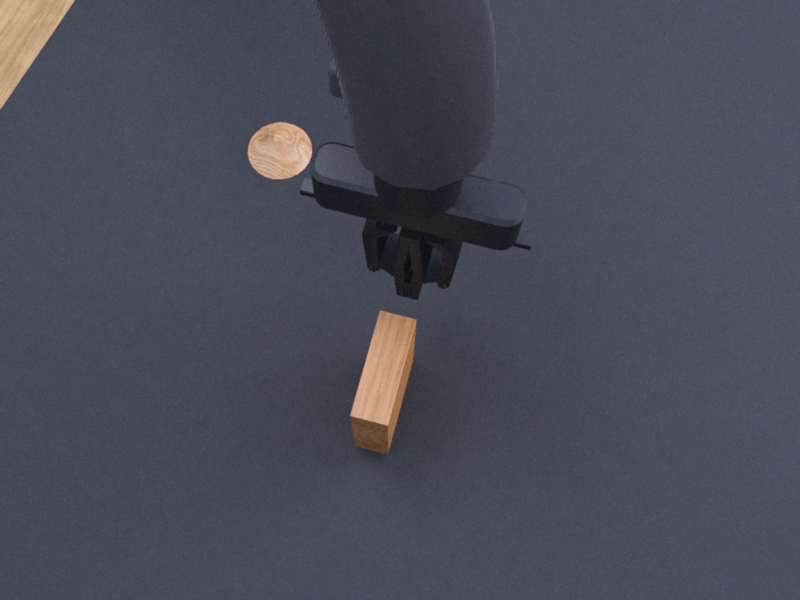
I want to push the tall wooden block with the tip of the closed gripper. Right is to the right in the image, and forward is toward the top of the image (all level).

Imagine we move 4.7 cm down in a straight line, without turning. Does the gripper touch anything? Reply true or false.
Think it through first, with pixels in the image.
Path of the gripper's tip: (411, 281) to (409, 305)
Height above the table: 5.5 cm to 0.8 cm
Nothing is in the way.
Answer: false
